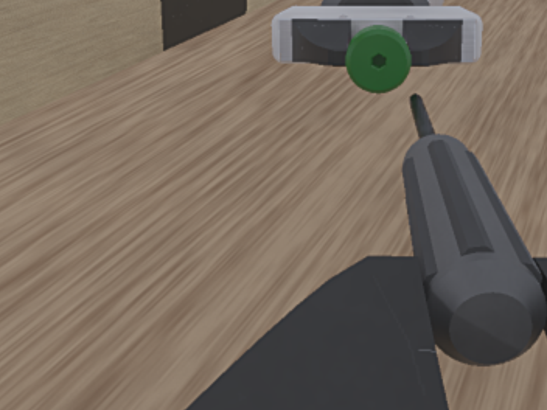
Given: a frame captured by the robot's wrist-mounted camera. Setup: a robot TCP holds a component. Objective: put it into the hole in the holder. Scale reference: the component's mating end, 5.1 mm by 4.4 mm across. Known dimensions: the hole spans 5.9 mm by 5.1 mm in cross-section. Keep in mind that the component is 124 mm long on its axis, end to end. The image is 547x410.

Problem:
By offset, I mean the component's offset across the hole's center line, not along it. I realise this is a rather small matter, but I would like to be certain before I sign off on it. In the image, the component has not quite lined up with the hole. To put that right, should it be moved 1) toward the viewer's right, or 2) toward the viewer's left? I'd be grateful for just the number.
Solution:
2
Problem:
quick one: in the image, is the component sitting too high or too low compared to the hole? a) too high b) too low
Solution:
b
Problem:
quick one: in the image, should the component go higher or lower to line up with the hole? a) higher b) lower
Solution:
a
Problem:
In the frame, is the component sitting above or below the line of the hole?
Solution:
Below
